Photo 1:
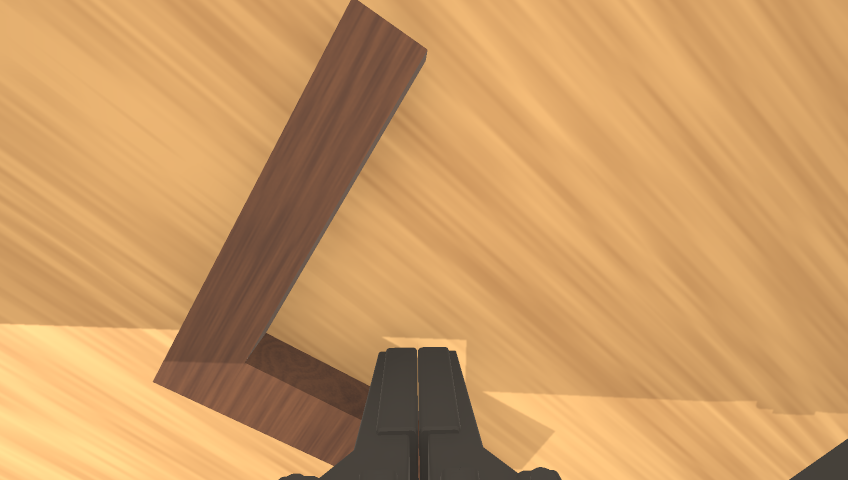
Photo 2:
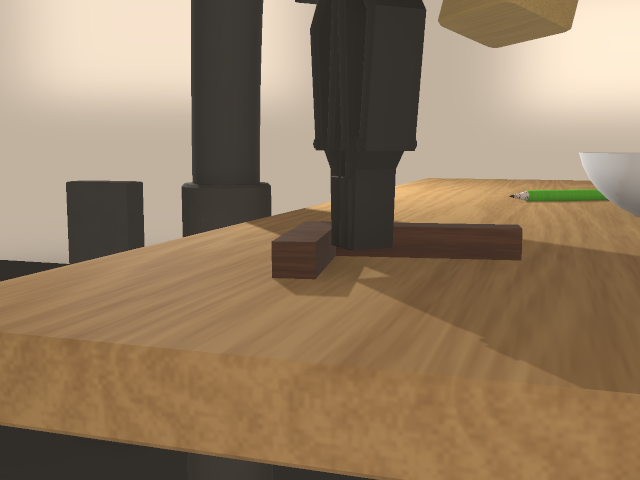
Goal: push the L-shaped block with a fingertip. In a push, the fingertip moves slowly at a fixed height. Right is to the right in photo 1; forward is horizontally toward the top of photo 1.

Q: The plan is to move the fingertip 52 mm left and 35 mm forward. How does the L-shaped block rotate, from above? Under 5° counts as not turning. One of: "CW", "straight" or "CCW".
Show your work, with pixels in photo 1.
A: The push goes from [417, 380] to [223, 270].
In photo 1, it goes mostly left.
The center of mass is at [308, 306]. Projected to the push's height, it's at [304, 312].
The push's line passes through the center of mass.
Pushing left, through the center of mass, slides it with almost no turn.
Answer: straight
